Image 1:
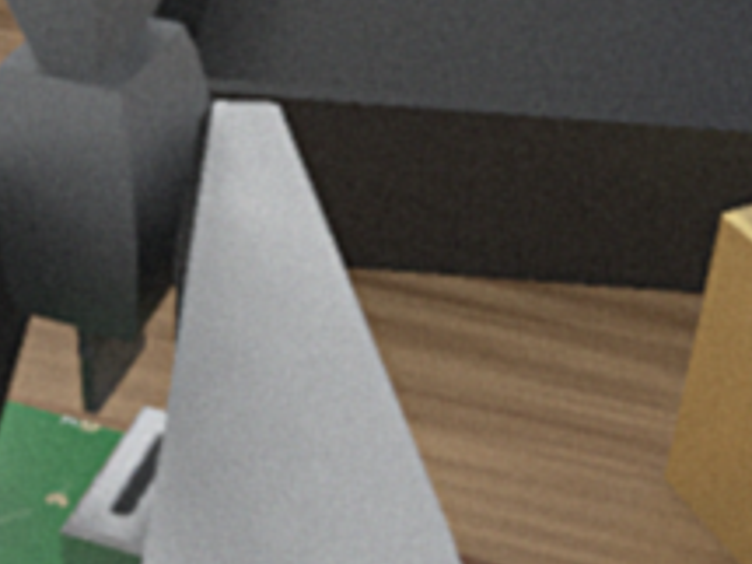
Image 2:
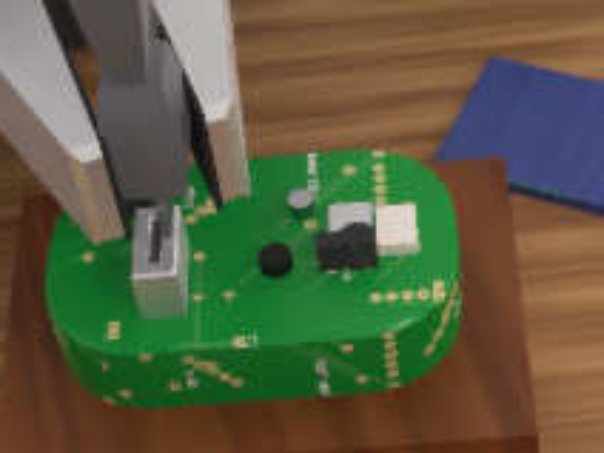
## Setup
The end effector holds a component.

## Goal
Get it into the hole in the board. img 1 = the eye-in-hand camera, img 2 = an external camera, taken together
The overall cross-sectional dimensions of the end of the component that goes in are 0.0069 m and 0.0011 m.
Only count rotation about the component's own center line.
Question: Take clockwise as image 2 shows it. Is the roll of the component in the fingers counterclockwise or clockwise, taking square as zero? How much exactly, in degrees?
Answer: 19 degrees clockwise
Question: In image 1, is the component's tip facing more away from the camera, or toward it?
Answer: away
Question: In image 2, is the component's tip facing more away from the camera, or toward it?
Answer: away
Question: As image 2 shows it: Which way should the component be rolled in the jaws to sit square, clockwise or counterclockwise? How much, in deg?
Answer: 19 degrees counterclockwise
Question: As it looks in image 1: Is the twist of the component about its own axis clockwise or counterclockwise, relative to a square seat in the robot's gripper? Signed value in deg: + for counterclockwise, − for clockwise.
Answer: -19
